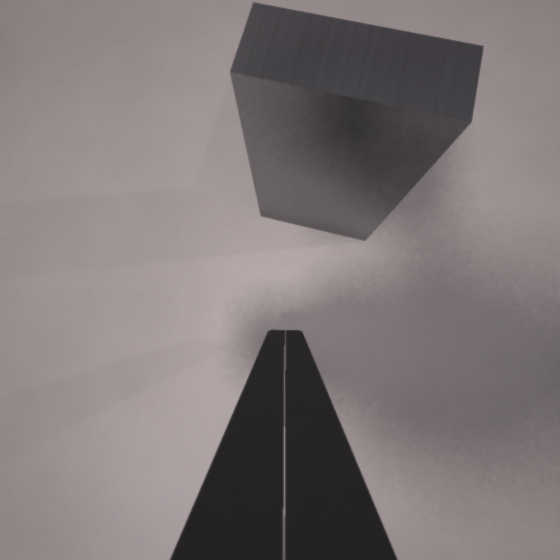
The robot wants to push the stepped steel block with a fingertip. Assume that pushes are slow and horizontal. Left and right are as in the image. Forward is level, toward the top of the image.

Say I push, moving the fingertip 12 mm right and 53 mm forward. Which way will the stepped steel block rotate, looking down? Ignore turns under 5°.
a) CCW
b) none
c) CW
b
